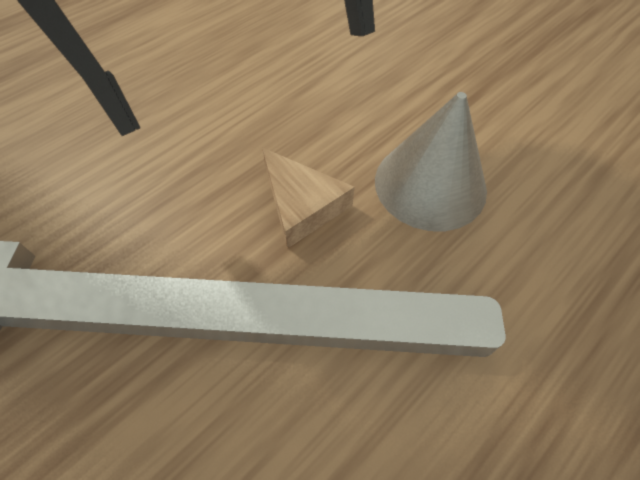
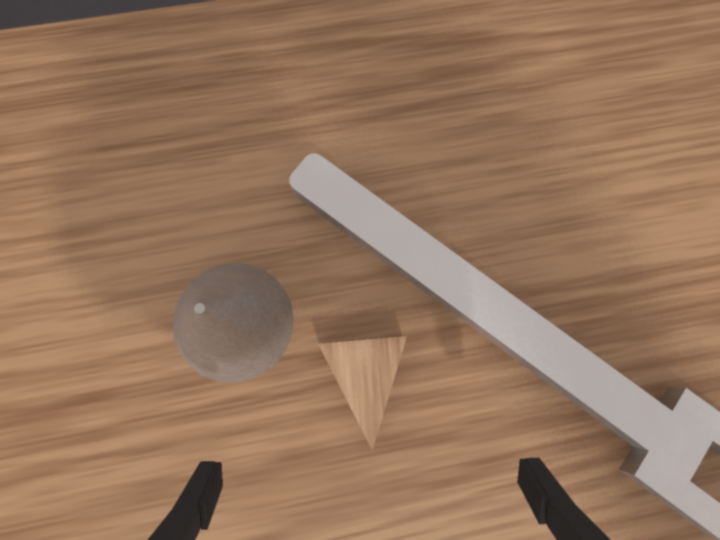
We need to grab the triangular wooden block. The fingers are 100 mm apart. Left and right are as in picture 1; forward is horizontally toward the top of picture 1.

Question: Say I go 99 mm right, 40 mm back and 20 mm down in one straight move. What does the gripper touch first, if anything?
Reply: Nothing
